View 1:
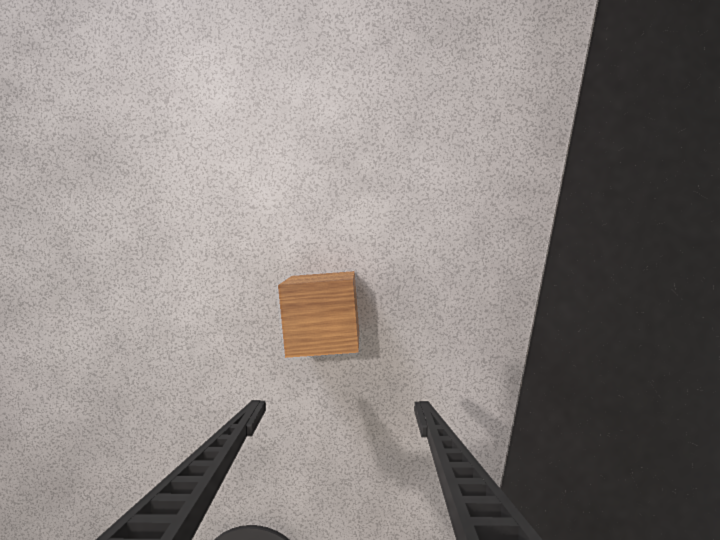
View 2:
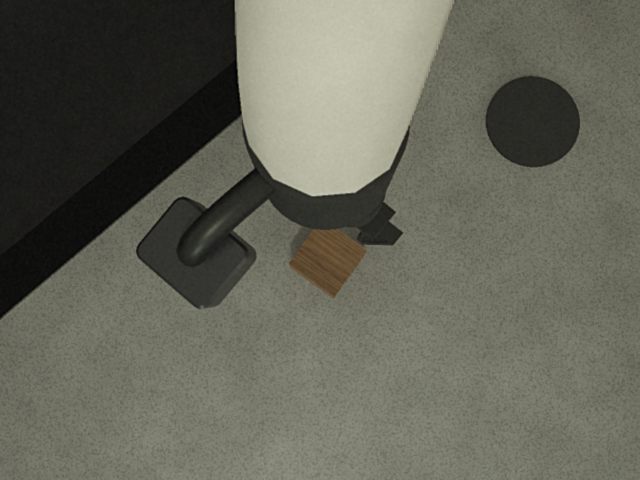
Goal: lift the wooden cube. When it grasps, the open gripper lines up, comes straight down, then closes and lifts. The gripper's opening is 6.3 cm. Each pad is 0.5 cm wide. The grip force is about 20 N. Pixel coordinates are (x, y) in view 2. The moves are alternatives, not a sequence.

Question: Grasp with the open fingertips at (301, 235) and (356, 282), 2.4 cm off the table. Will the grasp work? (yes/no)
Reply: yes

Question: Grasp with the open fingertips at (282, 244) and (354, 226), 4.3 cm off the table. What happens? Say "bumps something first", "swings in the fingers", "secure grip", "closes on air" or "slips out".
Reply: slips out

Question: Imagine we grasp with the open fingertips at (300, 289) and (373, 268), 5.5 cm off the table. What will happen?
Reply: The fingers miss it, and close on air.

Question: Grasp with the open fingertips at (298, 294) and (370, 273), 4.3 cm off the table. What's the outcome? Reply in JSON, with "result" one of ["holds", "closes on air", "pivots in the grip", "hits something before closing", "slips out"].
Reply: {"result": "slips out"}

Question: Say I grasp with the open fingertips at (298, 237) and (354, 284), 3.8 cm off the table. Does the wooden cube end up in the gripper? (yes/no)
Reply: yes

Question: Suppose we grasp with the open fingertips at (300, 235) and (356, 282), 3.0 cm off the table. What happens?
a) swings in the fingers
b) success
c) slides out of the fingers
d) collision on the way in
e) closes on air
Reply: b
